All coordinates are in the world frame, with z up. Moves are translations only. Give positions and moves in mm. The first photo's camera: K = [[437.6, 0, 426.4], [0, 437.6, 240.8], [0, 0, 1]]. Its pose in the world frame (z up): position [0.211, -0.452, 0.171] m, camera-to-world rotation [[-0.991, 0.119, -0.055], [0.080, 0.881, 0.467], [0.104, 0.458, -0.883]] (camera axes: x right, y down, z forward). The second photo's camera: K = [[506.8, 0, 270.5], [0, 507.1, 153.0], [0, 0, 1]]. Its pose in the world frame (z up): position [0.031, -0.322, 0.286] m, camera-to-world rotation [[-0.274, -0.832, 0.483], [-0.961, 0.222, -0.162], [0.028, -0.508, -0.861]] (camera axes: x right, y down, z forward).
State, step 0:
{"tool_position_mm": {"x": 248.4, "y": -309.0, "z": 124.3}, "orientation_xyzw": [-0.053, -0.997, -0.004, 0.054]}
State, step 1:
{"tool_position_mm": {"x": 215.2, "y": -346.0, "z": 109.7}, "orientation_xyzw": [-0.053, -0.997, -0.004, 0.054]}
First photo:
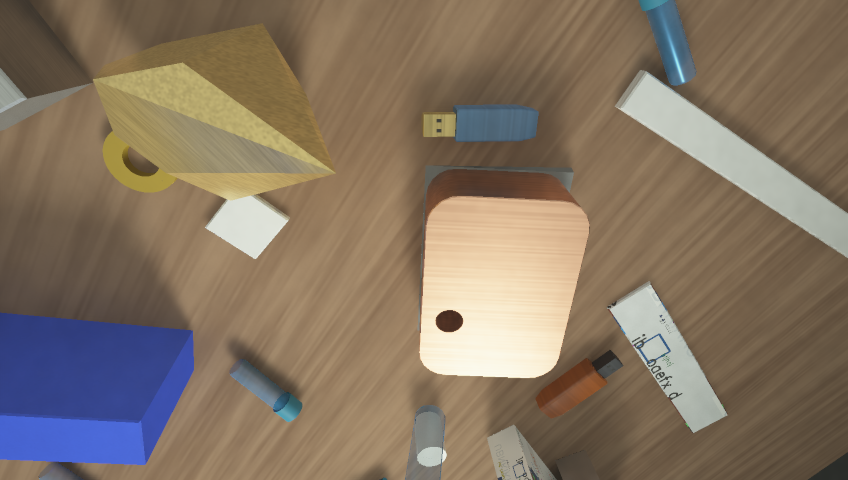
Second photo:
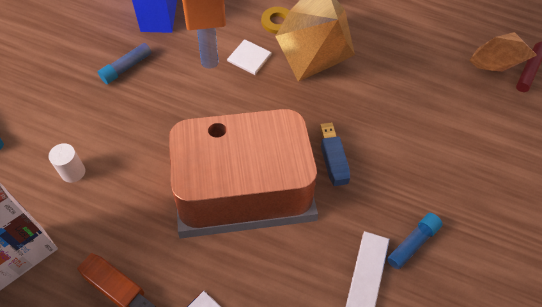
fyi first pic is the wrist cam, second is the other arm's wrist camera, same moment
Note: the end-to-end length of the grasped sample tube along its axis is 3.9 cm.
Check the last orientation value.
[-0.053, -0.997, -0.004, 0.054]
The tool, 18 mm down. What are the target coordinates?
{"x": 215.2, "y": -346.0, "z": 91.7}
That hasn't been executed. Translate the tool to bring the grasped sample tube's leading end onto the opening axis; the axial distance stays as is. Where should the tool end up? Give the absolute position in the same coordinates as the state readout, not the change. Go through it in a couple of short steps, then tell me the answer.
Now at {"x": 215.2, "y": -346.0, "z": 109.7}
Move by {"x": -7.4, "y": 1.2, "z": 0.8}
x: 215.2 - 7.4 = 207.8
y: -346.0 + 1.2 = -344.8
z: 109.7 + 0.8 = 110.5
Final answer: {"x": 207.8, "y": -344.8, "z": 110.5}
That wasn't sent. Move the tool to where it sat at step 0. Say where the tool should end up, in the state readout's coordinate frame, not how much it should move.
{"x": 248.4, "y": -309.0, "z": 124.3}
